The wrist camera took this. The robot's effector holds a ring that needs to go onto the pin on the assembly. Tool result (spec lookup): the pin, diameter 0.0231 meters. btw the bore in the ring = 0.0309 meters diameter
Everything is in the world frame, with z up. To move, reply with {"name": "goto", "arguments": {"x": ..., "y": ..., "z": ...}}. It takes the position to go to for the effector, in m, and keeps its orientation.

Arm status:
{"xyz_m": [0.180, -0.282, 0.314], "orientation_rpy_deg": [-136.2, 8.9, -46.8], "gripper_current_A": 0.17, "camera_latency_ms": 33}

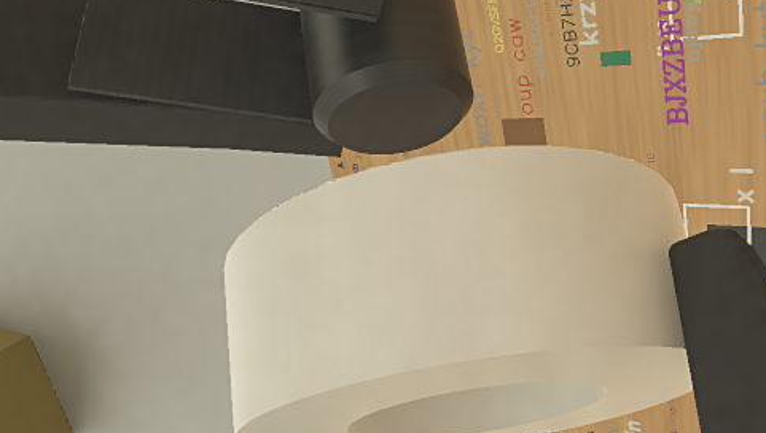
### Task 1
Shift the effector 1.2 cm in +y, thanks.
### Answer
{"name": "goto", "arguments": {"x": 0.180, "y": -0.270, "z": 0.314}}

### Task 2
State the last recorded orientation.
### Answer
[-136.2, 8.9, -46.8]
